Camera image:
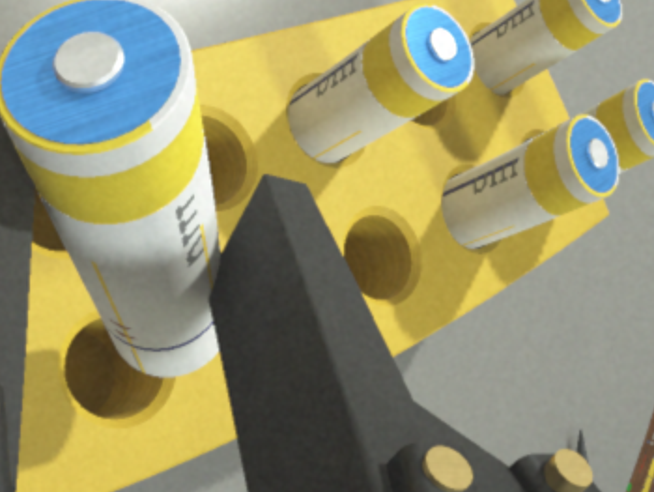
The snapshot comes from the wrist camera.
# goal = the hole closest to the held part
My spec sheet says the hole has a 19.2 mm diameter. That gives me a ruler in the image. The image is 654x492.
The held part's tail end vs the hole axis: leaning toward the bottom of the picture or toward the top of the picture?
Up

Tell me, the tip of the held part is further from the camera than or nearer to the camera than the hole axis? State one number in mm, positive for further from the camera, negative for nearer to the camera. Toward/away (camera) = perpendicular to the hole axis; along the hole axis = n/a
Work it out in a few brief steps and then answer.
Tip at (170, 322), hole at (118, 367)
Gap along the axis ≈ 22.2 mm
Pushed straight in, it lands at (118, 335)
Its miss has a component of 5.8 px further from the camera
Scale that way ≈ 5.25 px/mm
Offset = 5.8 / 5.25 = 1.1 mm
So: +1.1

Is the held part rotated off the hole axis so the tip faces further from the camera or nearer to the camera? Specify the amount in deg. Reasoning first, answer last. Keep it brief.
Tip at (170, 322)
50 mm back along its center line: (117, 154)
If it were straight, that would be at (370, 260)
The difference has a component of 178.7 px nearer to the camera
At about 8.28 px/mm, that's 178.7 / 8.28 = 21.6 mm
Its tail end leans asin(21.6 / 50) = 26° that way, so its tip points further from the camera
So: Further, 26 deg
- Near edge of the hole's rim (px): (67, 377)
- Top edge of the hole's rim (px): (108, 316)
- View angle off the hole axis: 21 deg
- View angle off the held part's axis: 21 deg
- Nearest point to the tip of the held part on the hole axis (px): (171, 358)
